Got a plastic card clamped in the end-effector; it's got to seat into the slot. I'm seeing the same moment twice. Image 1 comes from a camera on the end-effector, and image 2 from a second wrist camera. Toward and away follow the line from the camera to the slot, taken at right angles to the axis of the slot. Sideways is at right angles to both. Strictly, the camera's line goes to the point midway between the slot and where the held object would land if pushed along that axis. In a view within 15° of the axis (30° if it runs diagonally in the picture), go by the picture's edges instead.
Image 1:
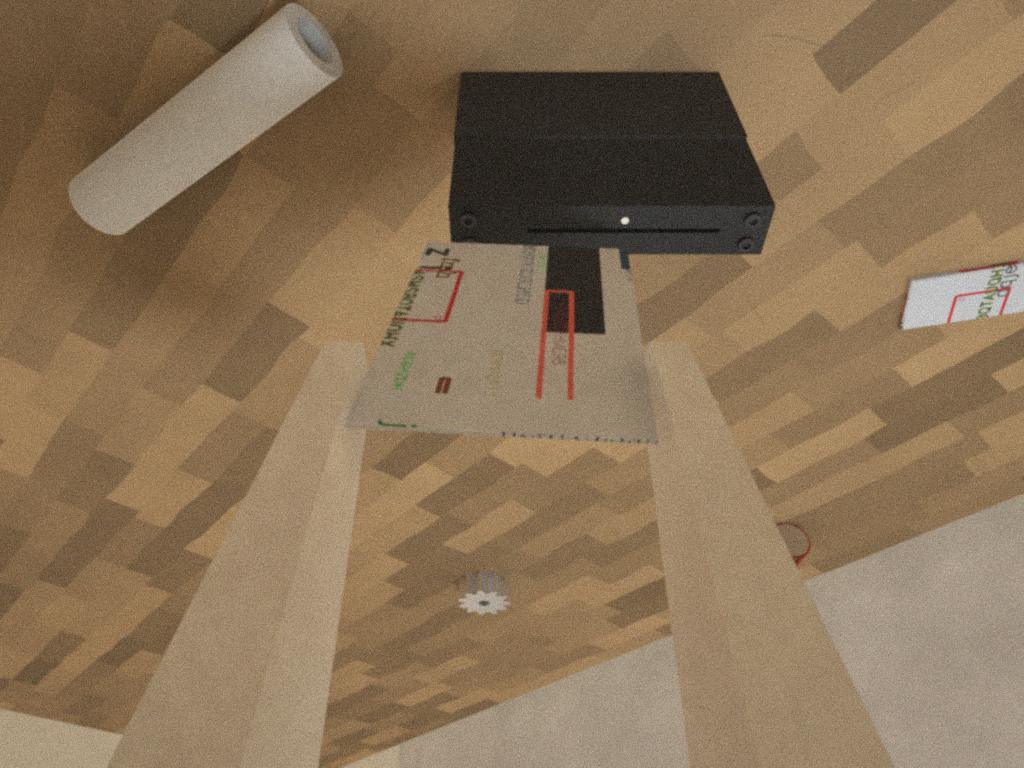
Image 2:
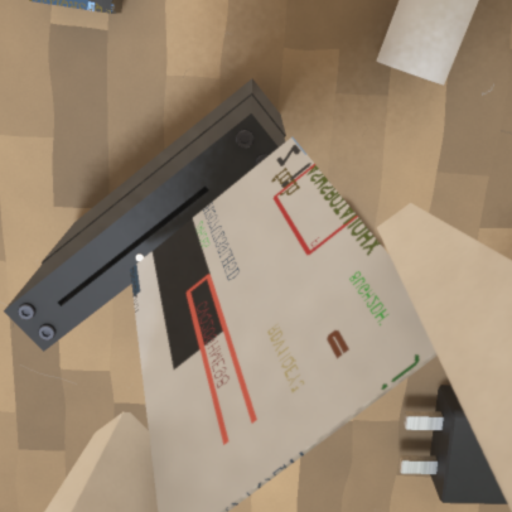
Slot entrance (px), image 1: (623, 230)
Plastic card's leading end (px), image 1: (527, 246)
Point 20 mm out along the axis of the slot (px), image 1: (631, 275)
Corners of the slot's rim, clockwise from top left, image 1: (529, 228), (718, 228), (716, 233), (529, 233)
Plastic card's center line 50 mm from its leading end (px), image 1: (513, 334)
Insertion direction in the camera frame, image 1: [0.00, -0.73, 0.68]
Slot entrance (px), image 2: (131, 247)
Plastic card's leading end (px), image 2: (210, 204)
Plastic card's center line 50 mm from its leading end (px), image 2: (253, 313)
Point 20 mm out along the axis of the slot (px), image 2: (117, 275)
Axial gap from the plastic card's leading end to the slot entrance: 11 mm
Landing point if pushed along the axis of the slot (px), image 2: (213, 194)
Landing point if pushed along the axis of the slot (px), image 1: (526, 224)
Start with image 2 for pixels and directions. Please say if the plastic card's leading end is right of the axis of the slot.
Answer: Yes
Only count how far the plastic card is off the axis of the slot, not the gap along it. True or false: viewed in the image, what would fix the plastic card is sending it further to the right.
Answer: False
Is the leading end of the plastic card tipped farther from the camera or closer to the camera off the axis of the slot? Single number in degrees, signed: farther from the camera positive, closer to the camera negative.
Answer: -4
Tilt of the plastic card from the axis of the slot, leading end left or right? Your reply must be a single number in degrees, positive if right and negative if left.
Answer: -15
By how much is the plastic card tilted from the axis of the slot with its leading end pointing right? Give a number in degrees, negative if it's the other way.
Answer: -15
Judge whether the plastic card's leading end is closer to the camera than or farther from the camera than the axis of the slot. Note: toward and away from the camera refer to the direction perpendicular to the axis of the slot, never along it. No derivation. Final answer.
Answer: Closer
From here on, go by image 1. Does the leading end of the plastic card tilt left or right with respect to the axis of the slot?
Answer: Right
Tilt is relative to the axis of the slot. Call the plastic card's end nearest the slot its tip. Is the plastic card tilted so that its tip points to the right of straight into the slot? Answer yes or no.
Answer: yes
